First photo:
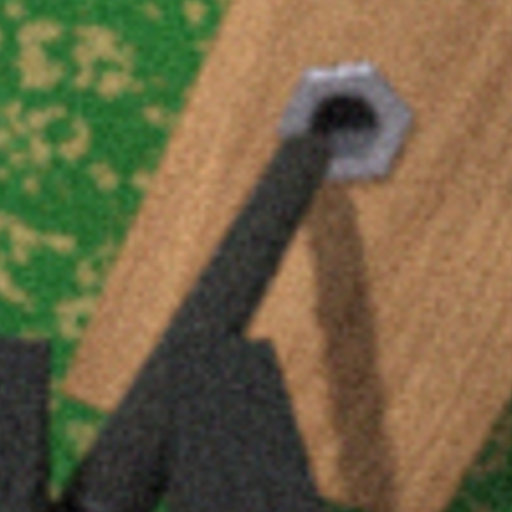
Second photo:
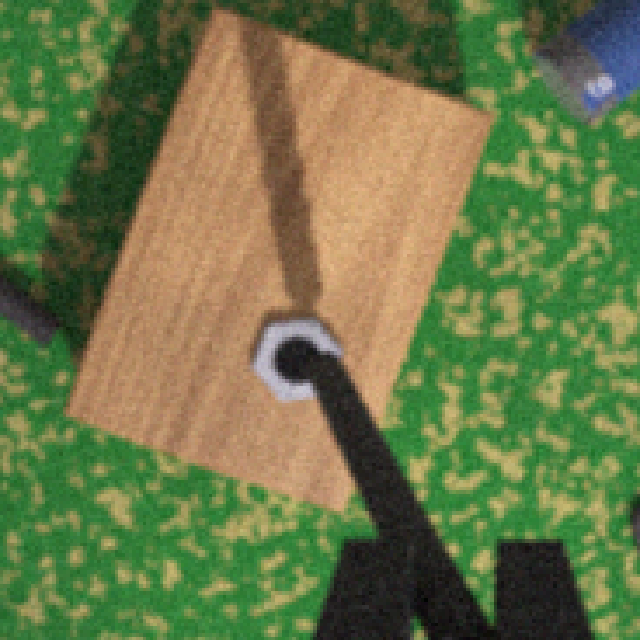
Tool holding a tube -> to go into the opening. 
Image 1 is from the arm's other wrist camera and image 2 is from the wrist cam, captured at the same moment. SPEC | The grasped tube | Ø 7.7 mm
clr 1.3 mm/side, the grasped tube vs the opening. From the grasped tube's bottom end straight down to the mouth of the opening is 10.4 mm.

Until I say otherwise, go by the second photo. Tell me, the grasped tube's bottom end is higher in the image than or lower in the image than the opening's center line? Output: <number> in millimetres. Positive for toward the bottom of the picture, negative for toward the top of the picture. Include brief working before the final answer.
Tip at (324, 369), opening at (297, 360)
Gap along the axis ≈ 10.4 mm
Pushed straight in, it lands at (321, 358)
Its miss has a component of 1.7 px toward the top of the picture
Scale that way ≈ 4.75 px/mm
Offset = 1.7 / 4.75 = 0.4 mm
=> -0.4
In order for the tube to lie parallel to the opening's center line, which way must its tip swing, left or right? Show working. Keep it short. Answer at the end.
Tip at (324, 369)
50 mm back along its center line: (374, 470)
If it were straight, that would be at (345, 438)
The difference has a component of 29.2 px right
At about 6.47 px/mm, that's 29.2 / 6.47 = 4.5 mm
Its tail end leans asin(4.5 / 50) = 5° that way, so its tip points left
=> Right
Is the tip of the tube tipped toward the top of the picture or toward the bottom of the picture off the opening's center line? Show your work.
Tip at (324, 369)
50 mm back along its center line: (374, 470)
If it were straight, that would be at (345, 438)
The difference has a component of 34.2 px toward the bottom of the picture
At about 6.1 px/mm, that's 34.2 / 6.1 = 5.6 mm
Its tail end leans asin(5.6 / 50) = 6° that way, so its tip points toward the top of the picture
=> Up
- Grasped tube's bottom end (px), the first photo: (303, 157)
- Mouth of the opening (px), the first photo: (344, 126)
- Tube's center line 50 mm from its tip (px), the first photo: (228, 294)
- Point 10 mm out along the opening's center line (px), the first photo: (340, 155)
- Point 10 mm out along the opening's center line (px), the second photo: (299, 370)
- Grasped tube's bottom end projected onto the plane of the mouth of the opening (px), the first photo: (309, 127)
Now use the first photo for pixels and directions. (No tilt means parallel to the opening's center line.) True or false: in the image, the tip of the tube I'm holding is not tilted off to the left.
True
